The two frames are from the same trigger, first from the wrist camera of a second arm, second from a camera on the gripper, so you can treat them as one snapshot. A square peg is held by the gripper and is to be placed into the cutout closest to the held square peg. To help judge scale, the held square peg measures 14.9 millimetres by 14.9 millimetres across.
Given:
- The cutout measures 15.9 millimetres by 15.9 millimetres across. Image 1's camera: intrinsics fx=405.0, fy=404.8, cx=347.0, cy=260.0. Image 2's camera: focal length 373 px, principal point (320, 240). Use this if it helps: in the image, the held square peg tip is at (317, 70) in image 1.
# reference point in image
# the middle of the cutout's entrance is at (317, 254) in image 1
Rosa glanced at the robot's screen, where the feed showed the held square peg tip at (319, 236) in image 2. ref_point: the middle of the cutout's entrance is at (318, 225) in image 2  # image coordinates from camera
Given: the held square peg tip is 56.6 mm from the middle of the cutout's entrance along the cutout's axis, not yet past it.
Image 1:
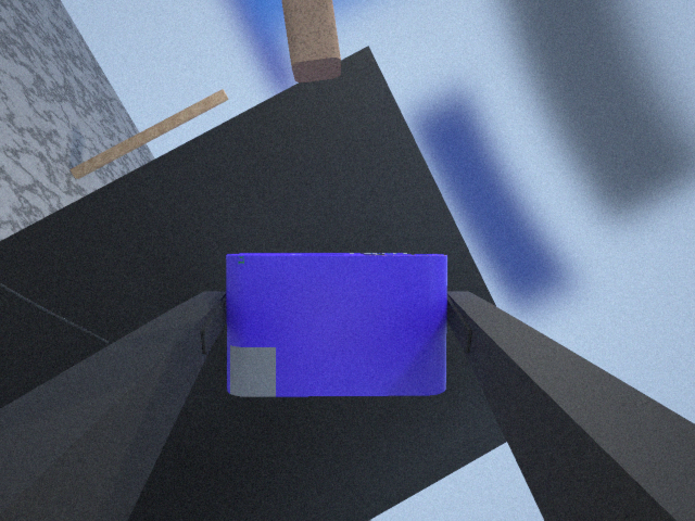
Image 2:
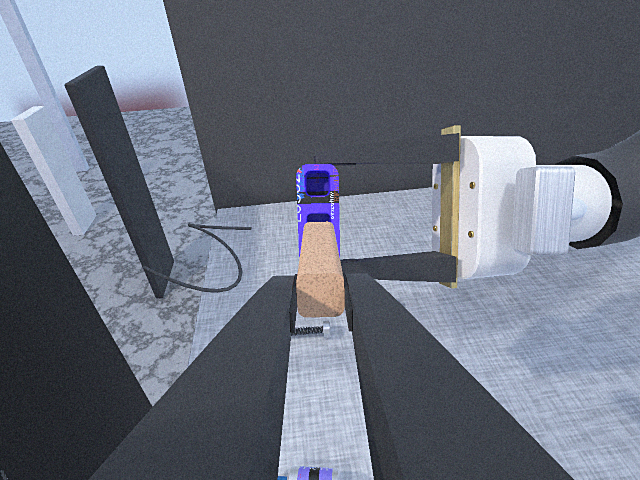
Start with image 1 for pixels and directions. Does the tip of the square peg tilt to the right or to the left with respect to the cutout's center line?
Right
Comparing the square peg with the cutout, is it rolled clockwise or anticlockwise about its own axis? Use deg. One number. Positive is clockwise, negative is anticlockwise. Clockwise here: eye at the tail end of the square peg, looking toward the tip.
0.0
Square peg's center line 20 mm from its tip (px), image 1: (307, 5)
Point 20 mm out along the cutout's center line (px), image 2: (318, 229)
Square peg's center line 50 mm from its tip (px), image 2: (320, 273)
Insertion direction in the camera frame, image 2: [-0.01, -0.13, 0.99]
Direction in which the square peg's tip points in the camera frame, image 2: [-0.01, -0.28, 0.96]
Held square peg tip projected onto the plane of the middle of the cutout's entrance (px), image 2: (318, 225)
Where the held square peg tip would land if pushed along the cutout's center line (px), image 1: (317, 254)
